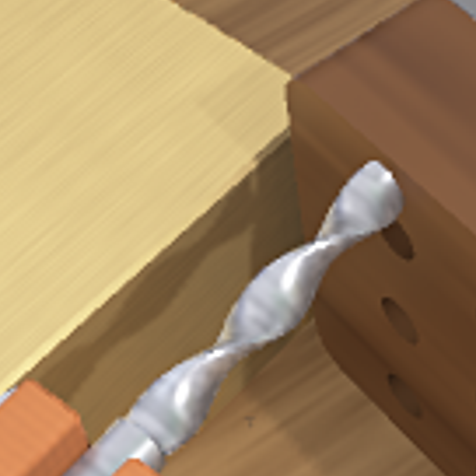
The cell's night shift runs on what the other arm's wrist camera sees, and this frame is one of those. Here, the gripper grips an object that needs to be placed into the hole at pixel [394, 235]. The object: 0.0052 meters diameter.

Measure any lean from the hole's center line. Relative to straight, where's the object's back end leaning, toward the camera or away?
It's leaning toward the camera.

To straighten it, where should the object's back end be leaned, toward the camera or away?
It should be leaned away from the camera.

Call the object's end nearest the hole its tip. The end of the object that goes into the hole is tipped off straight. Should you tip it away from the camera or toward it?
toward

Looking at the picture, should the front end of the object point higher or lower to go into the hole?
lower

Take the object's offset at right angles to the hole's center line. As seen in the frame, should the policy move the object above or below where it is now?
Below

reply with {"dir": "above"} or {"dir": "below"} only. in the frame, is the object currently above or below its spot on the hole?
{"dir": "above"}

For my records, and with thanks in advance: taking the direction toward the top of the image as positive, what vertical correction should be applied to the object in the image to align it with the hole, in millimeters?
-4.1 mm

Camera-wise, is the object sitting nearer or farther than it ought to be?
nearer

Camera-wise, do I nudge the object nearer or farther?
farther

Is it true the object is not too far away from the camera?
Yes
